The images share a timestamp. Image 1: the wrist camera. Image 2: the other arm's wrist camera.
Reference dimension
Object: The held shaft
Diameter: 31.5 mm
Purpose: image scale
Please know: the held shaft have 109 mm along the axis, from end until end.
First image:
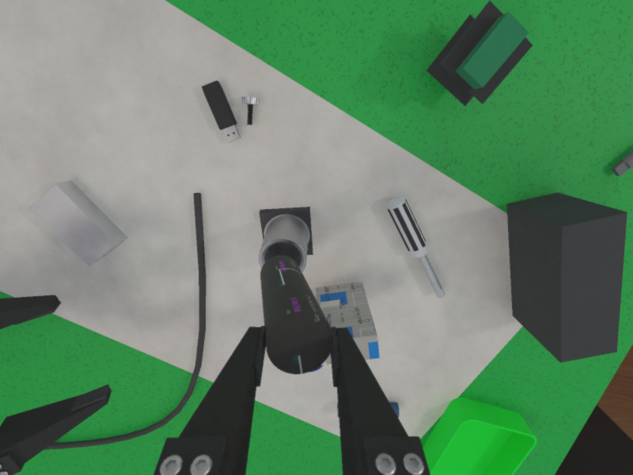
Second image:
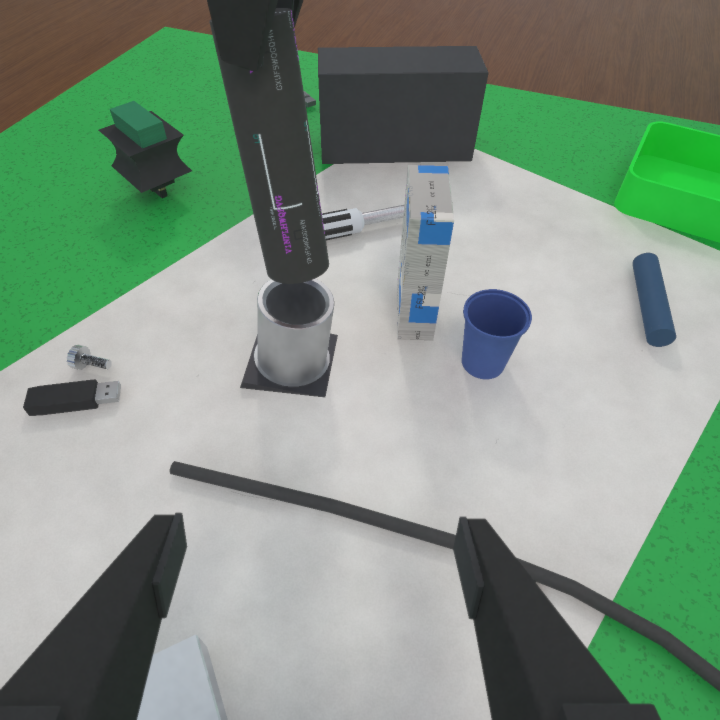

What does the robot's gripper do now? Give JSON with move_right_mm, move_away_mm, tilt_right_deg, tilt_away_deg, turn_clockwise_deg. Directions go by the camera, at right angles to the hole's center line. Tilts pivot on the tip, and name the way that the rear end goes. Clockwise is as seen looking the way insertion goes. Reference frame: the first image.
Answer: {"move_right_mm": -0.2, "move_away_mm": 0.3, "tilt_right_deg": -8, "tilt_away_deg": 18, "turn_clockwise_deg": 0}
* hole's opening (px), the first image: x=282, y=260
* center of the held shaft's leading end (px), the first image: x=280, y=274
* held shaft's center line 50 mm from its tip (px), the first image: x=287, y=297
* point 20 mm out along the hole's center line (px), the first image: x=280, y=273
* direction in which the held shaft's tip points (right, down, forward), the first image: [-0.20, -0.17, 0.96]
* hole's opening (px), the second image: x=296, y=299
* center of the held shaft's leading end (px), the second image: x=298, y=267
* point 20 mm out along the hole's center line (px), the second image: x=298, y=272
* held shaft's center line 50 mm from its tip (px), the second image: x=279, y=168
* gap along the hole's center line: 22.8 mm
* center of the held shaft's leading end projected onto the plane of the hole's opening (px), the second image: x=295, y=299
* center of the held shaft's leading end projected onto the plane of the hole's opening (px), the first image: x=282, y=259
